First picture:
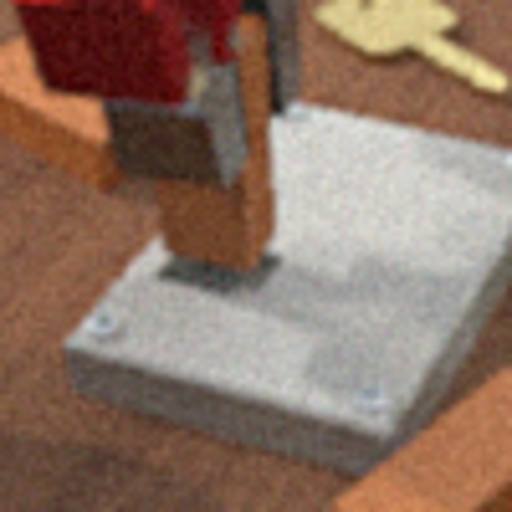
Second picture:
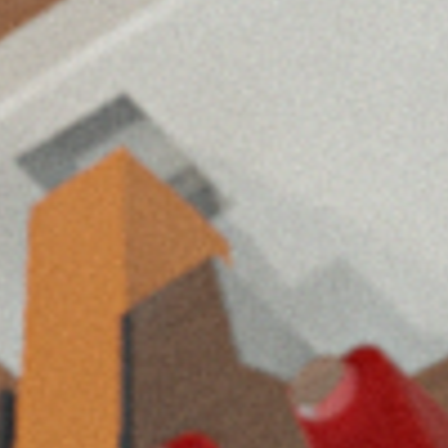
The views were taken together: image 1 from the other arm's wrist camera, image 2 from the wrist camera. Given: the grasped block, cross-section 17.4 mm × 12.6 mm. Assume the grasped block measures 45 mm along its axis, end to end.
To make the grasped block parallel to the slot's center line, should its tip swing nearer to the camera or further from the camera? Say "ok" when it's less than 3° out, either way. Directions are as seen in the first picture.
ok

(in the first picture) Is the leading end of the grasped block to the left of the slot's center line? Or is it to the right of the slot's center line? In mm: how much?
0.7 mm right

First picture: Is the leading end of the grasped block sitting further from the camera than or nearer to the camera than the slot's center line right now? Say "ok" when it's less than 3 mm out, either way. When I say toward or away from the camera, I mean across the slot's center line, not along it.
ok

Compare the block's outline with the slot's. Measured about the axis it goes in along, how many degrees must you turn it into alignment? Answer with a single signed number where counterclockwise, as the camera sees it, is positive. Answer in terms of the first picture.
-3 degrees

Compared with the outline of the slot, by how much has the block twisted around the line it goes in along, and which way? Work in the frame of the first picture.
Anticlockwise, 3°.
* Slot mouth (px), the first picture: [219, 267]
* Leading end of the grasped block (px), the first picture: [220, 244]
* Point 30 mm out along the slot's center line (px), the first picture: [207, 131]
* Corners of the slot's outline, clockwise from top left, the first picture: [190, 232], [285, 256], [249, 303], [152, 277]
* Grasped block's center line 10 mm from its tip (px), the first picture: [217, 199]
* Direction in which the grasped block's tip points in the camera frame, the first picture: [0.02, 0.76, 0.65]
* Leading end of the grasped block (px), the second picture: [130, 222]
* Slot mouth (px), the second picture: [125, 183]
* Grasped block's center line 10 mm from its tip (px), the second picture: [131, 290]
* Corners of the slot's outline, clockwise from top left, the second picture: [10, 160], [125, 89], [237, 205], [125, 267]
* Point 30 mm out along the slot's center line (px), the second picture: [128, 397]
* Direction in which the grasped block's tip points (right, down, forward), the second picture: [-0.01, -0.72, 0.69]
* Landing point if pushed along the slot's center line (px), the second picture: [130, 187]
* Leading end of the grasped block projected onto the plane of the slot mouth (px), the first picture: [222, 268]
